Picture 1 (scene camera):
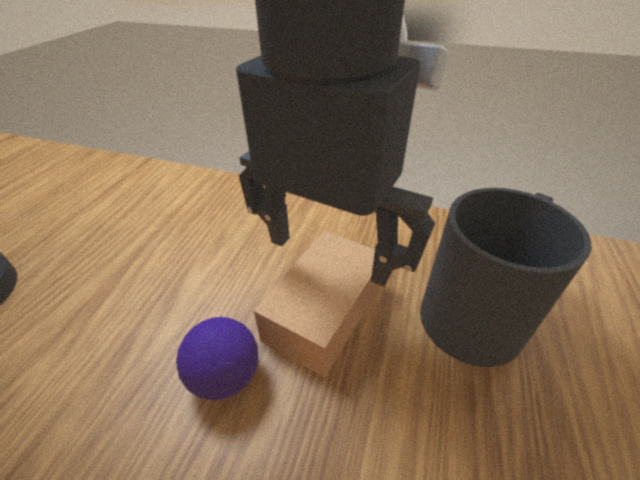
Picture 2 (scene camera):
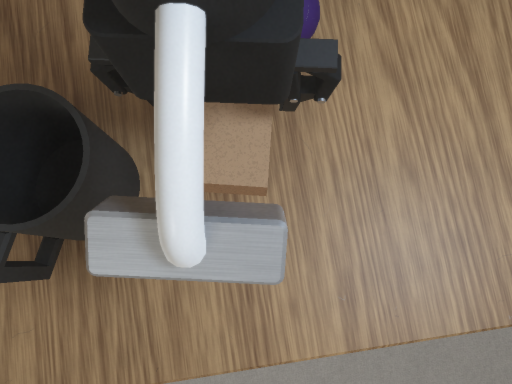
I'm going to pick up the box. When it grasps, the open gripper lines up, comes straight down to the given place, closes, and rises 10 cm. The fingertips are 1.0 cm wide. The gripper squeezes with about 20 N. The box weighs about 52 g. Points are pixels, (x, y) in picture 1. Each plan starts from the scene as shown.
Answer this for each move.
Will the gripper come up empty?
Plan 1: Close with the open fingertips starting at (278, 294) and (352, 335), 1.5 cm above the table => No
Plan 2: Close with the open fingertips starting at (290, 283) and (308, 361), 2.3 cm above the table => Yes
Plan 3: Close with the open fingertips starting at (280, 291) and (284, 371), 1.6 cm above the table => Yes
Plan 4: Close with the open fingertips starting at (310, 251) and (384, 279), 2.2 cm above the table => No
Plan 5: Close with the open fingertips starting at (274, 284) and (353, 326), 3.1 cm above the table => No
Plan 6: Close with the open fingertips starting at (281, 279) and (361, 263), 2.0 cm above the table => Yes
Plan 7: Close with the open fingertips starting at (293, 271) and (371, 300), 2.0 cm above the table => No
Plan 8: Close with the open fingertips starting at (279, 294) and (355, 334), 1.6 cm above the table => No
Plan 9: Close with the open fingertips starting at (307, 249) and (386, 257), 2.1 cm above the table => Yes
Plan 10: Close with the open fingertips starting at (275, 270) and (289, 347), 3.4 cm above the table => Yes
